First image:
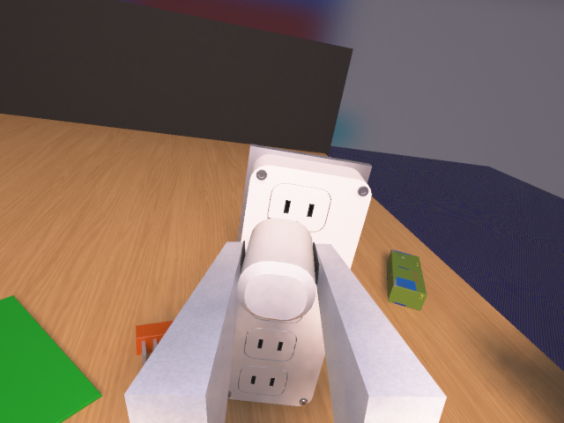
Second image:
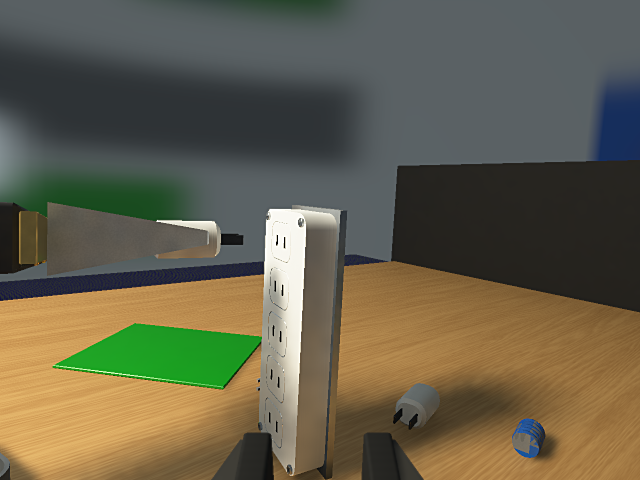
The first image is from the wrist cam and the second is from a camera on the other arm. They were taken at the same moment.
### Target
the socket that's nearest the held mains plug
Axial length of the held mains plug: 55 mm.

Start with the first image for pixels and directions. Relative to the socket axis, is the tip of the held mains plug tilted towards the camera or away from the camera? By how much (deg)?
Away, 1.1°
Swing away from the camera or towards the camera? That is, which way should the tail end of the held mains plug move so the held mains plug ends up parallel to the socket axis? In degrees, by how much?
Away, 1.1°
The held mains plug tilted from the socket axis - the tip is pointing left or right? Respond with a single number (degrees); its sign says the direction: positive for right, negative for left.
3.4
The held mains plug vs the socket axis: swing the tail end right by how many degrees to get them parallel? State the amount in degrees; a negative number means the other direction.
3.4
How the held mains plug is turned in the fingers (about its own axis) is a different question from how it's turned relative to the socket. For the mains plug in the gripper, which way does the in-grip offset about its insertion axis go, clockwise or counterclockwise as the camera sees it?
clockwise
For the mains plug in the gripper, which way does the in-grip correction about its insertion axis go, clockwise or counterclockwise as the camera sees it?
counterclockwise
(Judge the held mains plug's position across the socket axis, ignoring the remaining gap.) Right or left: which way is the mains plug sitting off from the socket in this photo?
left
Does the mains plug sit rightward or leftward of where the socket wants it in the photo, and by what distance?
Leftward, 9 mm
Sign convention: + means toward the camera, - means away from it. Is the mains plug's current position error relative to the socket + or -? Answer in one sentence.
The error is +.
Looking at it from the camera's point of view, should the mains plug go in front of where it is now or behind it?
behind
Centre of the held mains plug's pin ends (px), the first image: (282, 225)
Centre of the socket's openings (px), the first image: (298, 208)
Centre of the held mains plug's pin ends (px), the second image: (240, 239)
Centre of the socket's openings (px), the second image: (280, 241)
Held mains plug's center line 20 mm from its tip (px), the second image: (210, 239)
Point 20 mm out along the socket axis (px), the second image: (252, 241)
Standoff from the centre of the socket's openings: 0.025 m
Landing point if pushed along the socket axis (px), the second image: (275, 238)
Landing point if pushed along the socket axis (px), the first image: (281, 204)
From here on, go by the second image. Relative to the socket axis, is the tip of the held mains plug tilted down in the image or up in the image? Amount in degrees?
Down, 0.5°
